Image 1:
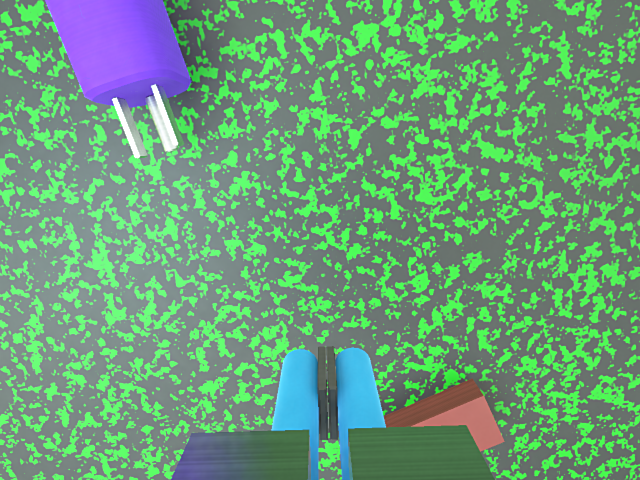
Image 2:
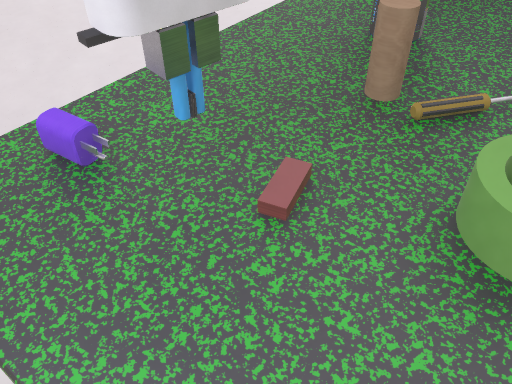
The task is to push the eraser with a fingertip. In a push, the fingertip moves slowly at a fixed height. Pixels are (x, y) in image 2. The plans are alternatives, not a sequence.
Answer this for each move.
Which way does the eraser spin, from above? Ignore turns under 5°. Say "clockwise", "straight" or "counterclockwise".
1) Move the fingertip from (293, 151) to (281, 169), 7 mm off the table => counterclockwise
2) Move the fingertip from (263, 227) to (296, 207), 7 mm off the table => counterclockwise
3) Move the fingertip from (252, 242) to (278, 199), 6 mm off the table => straight
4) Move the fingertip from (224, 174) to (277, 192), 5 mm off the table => counterclockwise
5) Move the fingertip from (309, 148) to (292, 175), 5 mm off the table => straight
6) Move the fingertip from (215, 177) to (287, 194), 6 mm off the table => counterclockwise
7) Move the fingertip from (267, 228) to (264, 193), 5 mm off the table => clockwise
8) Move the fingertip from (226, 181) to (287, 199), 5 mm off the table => counterclockwise
